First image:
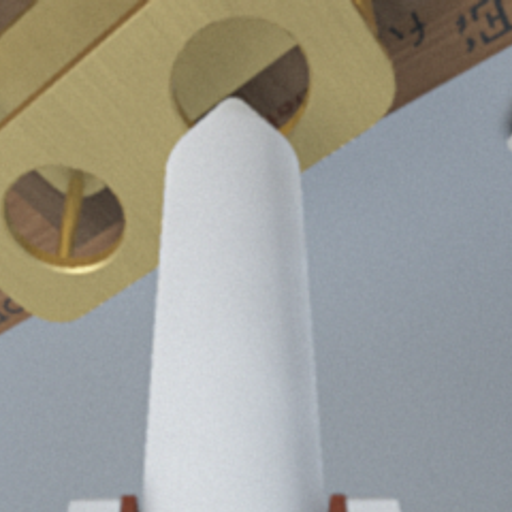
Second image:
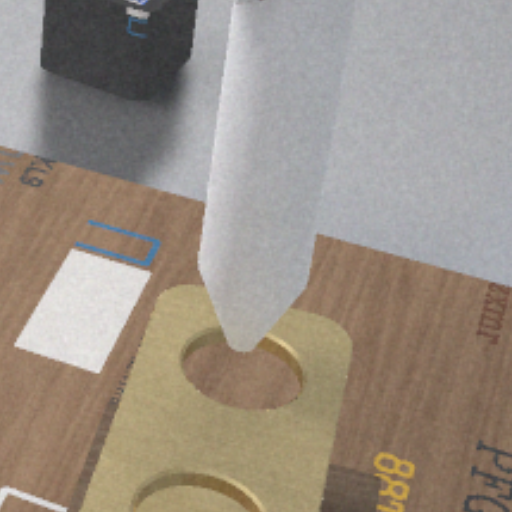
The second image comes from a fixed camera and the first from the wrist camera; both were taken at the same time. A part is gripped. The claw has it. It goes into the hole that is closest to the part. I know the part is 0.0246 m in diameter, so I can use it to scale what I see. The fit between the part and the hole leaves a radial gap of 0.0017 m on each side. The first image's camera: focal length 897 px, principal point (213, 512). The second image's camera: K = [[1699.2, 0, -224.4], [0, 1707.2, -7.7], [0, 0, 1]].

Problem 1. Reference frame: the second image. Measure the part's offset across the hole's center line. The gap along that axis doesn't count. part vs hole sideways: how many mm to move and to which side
1 mm, right
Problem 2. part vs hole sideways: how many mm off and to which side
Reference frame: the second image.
1 mm, left
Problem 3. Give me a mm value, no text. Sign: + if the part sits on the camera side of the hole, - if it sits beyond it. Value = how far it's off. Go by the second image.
1
